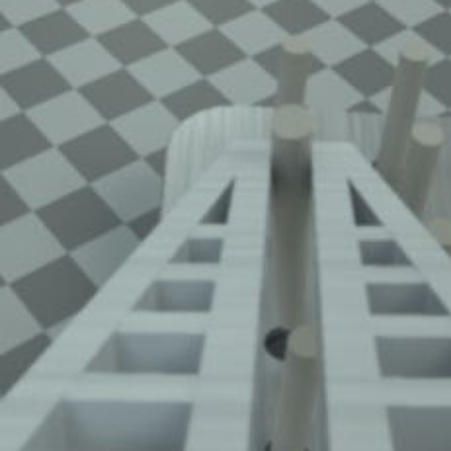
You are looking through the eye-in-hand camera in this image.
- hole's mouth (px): [284, 343]
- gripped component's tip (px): [290, 315]
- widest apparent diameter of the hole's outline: 41 px
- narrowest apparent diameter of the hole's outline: 34 px
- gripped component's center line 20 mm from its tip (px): [290, 234]
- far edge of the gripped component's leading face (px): [292, 300]
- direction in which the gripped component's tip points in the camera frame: [0.03, 0.56, 0.83]
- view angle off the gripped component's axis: 26.5 degrees
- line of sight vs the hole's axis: 35.6 degrees
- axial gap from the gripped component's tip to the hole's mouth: 7 mm
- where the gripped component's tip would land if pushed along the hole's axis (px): [284, 349]
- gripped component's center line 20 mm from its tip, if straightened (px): [307, 208]
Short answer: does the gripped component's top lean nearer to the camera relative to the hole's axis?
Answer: yes
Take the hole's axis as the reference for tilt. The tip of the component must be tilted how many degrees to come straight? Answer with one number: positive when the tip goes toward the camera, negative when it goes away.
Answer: +10.9°
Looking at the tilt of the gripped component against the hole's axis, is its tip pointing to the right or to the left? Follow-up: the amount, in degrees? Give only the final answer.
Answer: 3.9 degrees right
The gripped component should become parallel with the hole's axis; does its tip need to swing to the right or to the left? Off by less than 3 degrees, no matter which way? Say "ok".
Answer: left
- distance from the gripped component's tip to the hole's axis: 1 mm
